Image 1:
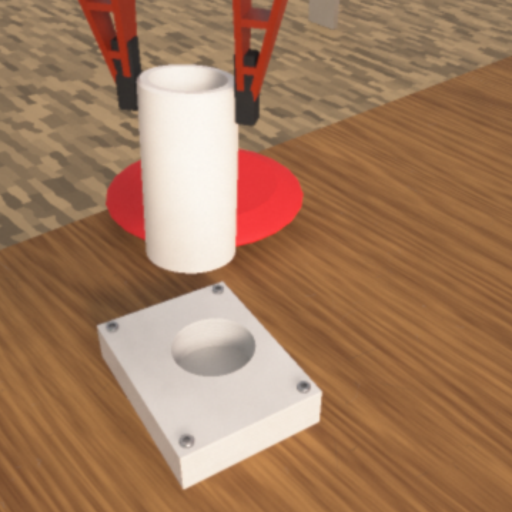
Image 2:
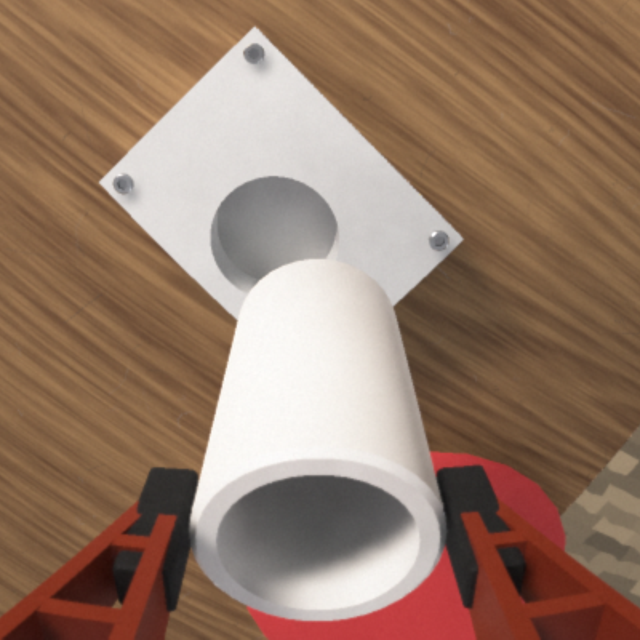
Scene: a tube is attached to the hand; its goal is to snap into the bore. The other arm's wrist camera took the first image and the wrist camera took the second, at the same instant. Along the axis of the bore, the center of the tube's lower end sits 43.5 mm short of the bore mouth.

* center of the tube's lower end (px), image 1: [191, 249]
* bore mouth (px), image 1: [213, 346]
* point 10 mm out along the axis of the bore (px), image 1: [212, 329]
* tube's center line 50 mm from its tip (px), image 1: [189, 138]
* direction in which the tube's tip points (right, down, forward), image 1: [-0.08, 0.84, 0.54]
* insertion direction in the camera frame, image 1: [-0.05, 0.79, 0.61]
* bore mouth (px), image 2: [274, 239]
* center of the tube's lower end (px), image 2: [317, 331]
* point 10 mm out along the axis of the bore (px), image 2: [273, 248]
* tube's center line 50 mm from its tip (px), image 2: [317, 457]
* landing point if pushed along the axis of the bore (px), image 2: [314, 277]
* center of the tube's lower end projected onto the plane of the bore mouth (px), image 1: [196, 325]
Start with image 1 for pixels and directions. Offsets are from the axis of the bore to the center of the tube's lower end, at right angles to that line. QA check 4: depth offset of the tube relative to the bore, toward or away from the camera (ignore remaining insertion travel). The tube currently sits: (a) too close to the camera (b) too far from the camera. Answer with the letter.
b
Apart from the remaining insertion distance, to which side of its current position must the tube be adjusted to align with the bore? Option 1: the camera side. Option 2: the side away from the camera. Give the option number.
1
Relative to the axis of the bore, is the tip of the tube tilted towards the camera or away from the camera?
towards
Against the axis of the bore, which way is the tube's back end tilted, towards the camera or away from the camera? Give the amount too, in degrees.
away, 4 deg
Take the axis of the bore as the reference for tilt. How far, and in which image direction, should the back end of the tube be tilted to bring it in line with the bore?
3° to the left
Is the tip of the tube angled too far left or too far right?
Too far left
